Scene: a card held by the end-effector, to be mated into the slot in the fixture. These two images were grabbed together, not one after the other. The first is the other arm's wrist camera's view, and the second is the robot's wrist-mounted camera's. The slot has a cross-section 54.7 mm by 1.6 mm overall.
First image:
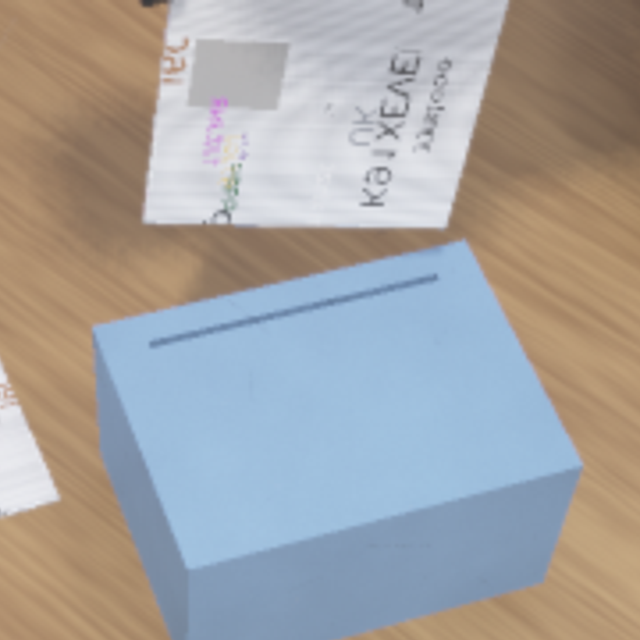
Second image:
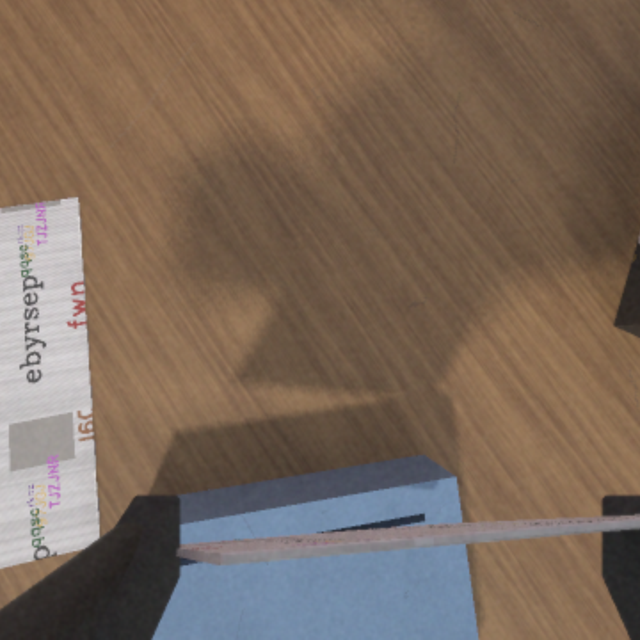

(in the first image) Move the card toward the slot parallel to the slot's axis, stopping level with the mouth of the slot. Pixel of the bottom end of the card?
(292, 293)

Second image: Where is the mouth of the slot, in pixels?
(298, 540)

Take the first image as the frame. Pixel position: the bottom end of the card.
(298, 225)

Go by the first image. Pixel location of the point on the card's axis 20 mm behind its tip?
(320, 113)

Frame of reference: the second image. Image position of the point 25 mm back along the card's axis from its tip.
(338, 536)

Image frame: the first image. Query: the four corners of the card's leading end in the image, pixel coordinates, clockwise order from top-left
(150, 221), (436, 226), (437, 229), (151, 224)

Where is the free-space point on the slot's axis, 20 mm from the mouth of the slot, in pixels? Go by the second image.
(303, 567)

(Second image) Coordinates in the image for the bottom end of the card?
(303, 537)

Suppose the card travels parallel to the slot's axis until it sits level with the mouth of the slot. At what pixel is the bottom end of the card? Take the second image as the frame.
(300, 518)

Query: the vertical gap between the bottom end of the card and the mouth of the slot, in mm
16

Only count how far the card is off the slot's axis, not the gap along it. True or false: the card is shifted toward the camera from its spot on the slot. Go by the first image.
False

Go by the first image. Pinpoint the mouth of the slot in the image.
(296, 310)

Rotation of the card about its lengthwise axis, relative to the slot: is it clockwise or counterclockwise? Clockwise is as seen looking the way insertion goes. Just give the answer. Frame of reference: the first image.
Clockwise

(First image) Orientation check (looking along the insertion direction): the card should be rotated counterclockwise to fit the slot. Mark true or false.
True

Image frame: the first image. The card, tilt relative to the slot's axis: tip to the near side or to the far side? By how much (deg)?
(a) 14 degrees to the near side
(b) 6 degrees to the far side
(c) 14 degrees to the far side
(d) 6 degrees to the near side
a

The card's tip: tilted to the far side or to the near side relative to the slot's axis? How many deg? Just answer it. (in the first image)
14 degrees to the near side

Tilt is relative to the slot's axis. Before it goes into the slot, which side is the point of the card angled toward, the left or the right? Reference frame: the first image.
It's angled toward the left.
